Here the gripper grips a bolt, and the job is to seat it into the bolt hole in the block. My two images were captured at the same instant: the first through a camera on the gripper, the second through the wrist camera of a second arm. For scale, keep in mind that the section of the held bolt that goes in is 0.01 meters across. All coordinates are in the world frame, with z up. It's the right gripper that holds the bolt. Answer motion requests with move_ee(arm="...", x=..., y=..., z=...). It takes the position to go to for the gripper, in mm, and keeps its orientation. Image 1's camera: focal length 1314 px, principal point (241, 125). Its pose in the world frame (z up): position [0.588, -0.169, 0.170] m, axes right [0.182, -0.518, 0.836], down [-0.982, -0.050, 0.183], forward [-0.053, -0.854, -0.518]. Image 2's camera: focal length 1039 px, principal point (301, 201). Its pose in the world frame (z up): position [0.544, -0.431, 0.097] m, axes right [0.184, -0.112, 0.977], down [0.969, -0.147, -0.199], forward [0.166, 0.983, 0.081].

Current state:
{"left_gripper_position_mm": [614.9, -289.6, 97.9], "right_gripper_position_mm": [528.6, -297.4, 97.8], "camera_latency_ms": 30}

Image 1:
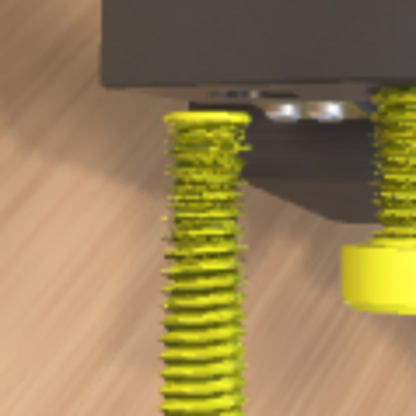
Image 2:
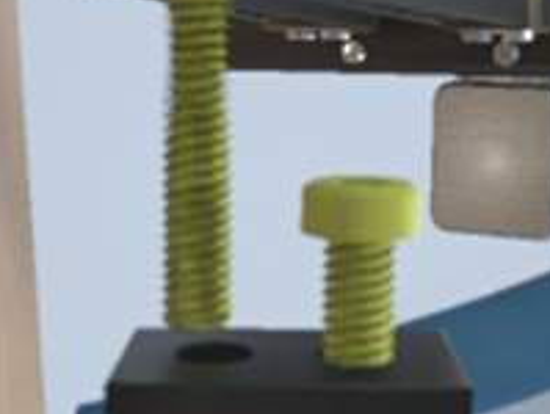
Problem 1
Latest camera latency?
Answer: 30 ms

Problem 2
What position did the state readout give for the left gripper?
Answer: [614.9, -289.6, 97.9]
